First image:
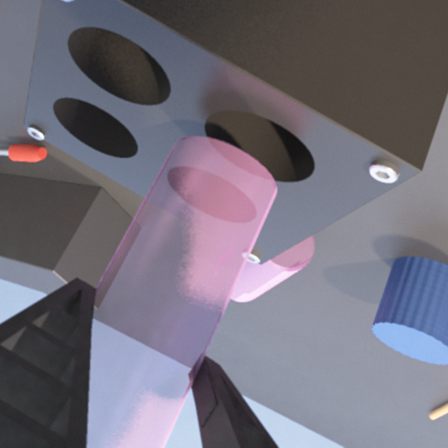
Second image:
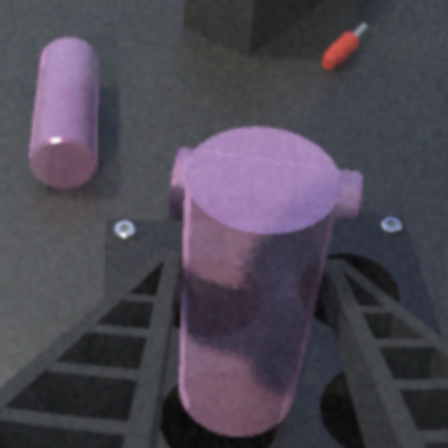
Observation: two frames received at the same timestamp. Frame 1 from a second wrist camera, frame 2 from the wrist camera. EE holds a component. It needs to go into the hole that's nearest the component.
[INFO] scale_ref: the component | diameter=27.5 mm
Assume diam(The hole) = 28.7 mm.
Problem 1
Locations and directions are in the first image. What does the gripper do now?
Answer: Move the component 5 mm right and 4 mm toward the camera. Then slide it straight in.

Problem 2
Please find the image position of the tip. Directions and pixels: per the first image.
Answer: (225, 167)

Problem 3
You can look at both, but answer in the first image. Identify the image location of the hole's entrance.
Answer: (258, 147)

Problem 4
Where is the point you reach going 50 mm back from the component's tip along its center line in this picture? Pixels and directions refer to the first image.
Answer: (132, 356)

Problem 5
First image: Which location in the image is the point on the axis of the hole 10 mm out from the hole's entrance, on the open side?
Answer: (242, 181)

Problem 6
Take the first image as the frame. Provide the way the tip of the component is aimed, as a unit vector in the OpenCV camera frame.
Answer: [0.45, -0.76, 0.46]

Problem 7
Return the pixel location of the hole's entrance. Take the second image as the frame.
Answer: (218, 419)

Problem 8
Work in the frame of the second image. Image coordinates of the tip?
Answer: (236, 389)

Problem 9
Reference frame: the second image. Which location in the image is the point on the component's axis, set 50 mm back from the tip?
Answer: (253, 256)

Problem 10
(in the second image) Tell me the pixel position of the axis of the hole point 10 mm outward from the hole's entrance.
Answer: (220, 399)

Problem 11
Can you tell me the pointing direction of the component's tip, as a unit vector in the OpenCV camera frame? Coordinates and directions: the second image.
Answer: [-0.08, 0.85, 0.53]

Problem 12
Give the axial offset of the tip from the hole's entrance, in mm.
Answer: 7 mm

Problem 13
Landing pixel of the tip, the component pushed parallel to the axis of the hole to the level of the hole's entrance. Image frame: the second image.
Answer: (234, 402)

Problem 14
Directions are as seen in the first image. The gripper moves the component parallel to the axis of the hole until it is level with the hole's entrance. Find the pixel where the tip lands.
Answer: (236, 145)

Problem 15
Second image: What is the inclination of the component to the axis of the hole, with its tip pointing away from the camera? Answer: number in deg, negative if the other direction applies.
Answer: 0

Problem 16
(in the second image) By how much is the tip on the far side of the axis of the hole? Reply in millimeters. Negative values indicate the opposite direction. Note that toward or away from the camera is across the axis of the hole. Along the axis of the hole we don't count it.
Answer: +5

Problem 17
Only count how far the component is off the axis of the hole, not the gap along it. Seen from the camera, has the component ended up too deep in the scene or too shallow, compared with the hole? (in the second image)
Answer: Too deep
